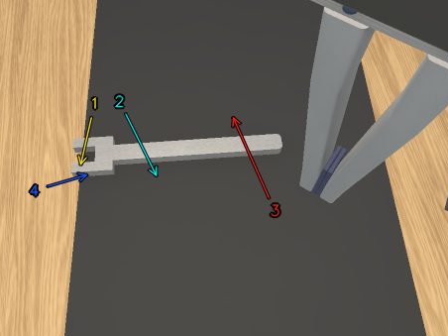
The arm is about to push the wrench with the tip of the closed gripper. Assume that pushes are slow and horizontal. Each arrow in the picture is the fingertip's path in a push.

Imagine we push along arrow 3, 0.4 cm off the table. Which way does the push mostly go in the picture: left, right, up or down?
up

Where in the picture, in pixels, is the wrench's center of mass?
[167, 151]

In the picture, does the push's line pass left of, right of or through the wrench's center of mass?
Right of it

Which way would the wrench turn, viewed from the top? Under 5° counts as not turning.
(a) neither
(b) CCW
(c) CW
b
